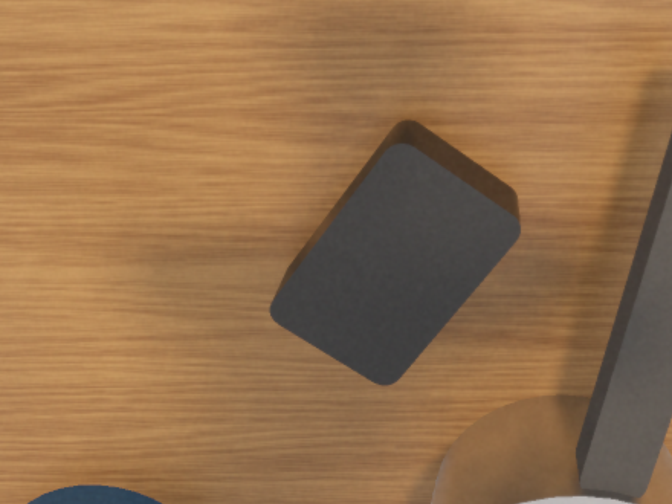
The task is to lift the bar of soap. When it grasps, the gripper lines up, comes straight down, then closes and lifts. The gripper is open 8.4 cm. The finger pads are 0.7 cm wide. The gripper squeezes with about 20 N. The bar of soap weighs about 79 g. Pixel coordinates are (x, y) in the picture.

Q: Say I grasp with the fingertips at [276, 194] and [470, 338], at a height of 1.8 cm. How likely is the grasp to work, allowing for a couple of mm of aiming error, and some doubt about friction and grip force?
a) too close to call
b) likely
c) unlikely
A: b
